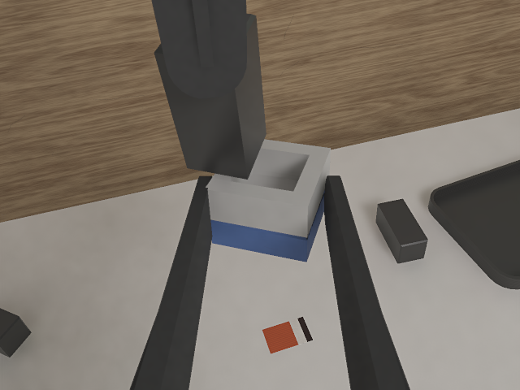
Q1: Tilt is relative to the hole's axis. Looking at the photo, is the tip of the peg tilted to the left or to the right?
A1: To the right.

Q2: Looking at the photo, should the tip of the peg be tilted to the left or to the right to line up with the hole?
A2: To the left.

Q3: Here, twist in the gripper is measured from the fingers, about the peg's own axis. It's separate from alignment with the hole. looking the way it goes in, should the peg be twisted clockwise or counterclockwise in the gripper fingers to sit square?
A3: counterclockwise

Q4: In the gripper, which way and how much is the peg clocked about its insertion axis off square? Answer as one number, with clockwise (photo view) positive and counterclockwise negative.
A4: 26°

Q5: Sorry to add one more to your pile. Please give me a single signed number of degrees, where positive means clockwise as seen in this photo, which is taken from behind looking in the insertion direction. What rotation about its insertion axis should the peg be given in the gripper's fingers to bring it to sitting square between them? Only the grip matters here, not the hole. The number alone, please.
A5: -26

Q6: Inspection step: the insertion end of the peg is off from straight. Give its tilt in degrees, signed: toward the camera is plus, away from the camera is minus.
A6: -14°

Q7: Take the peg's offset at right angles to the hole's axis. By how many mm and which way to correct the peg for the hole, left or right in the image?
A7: 13.6 mm right

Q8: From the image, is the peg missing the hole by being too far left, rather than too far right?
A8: Yes

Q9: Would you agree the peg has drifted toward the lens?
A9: No

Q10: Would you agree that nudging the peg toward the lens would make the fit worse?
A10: No
